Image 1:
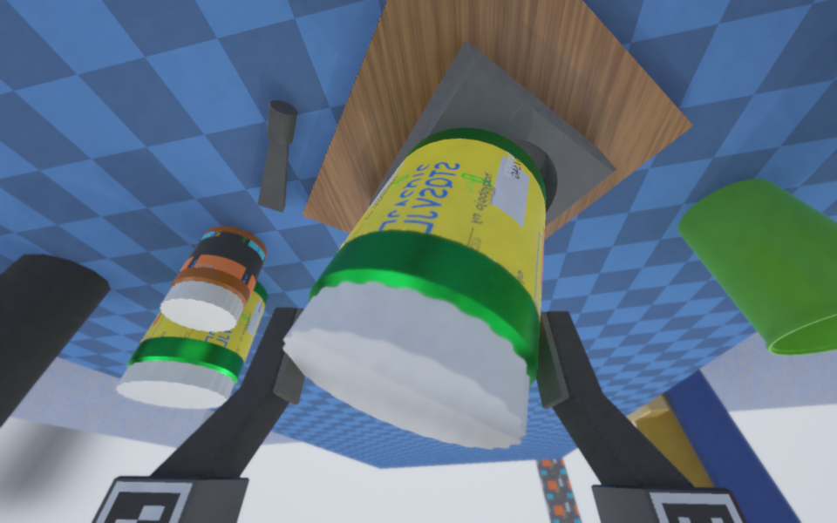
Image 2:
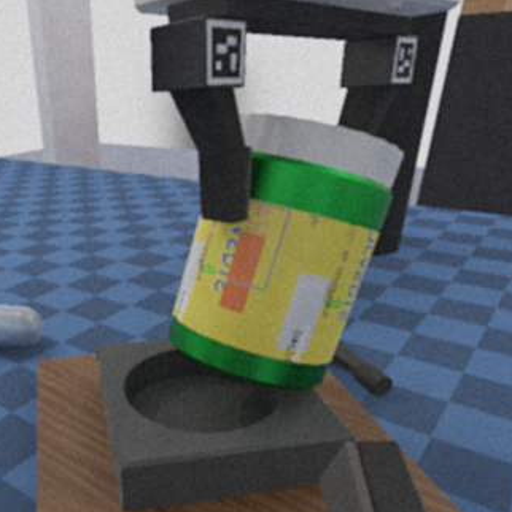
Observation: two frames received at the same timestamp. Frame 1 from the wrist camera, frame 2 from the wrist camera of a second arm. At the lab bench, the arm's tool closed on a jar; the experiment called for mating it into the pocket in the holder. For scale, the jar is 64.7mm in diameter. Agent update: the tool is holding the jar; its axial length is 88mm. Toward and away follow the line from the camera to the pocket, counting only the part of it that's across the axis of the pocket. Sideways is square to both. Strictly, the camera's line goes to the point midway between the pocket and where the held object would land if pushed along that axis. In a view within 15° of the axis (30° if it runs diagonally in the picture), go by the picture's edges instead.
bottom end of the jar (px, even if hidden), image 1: (466, 200)
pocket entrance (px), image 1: (488, 201)
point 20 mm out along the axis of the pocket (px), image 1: (496, 229)
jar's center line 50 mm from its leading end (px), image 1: (436, 284)
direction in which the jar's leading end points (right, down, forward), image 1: [0.31, -0.70, 0.64]
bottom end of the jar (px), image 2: (242, 358)
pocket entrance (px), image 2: (201, 384)
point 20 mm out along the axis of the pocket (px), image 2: (202, 343)
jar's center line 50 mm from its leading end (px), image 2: (281, 239)
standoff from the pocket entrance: 11 mm
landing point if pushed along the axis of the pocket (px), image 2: (240, 381)
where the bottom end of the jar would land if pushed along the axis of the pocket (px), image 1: (463, 185)

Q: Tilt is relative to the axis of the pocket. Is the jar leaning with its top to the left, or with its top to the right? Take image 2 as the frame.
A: Top to the right

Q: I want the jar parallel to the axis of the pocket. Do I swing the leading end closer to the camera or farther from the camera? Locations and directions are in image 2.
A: farther

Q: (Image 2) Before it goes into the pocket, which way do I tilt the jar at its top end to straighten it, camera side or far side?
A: Camera side

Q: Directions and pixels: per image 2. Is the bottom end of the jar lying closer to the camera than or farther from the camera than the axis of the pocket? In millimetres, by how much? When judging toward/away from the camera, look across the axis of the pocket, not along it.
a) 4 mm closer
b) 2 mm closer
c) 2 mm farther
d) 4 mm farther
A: d

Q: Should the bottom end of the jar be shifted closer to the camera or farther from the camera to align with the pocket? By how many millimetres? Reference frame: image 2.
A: closer, 4 mm

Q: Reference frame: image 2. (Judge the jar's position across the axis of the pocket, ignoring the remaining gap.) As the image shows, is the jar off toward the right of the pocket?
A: Yes

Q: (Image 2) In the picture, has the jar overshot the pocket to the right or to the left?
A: It has overshot to the right.
